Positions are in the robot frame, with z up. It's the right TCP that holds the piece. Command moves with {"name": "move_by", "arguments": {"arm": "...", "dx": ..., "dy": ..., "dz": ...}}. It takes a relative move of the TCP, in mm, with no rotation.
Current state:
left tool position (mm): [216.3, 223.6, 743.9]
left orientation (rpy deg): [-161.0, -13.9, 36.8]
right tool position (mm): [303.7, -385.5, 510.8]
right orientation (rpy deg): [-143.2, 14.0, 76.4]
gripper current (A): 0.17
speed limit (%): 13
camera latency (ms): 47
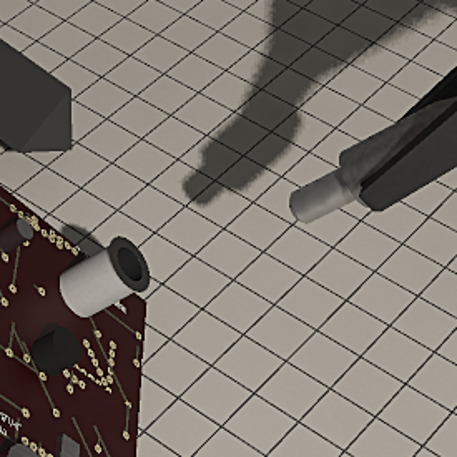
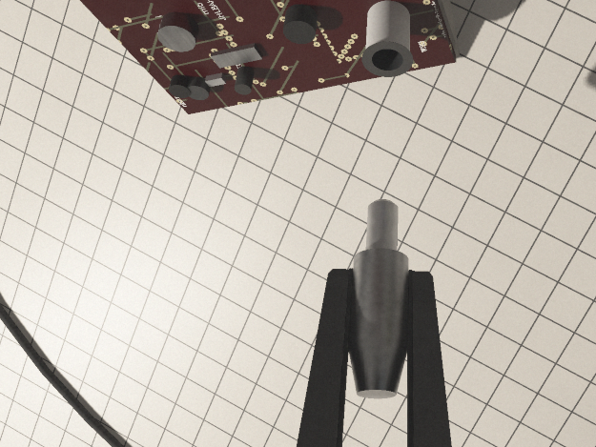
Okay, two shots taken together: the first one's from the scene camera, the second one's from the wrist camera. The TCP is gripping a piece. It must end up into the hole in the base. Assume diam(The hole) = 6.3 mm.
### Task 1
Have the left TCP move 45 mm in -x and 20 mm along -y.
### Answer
{"name": "move_by", "arguments": {"arm": "left", "dx": -45.0, "dy": -20.0, "dz": 0.0}}
